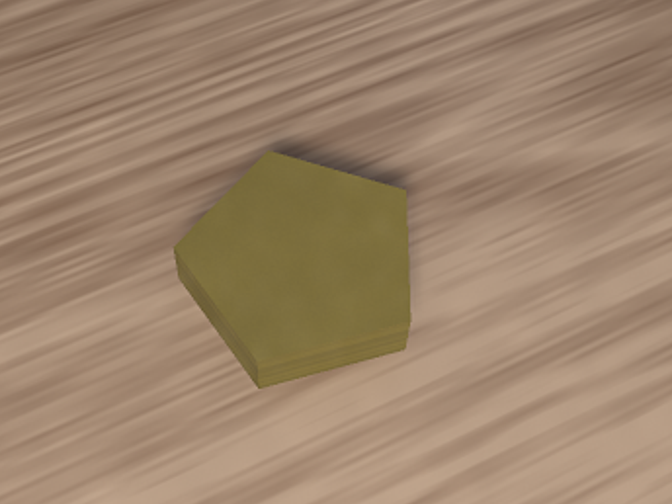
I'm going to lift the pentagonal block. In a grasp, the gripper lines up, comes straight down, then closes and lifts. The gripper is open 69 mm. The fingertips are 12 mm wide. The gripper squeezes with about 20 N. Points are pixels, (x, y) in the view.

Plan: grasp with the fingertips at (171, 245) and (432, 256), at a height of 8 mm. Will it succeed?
Yes
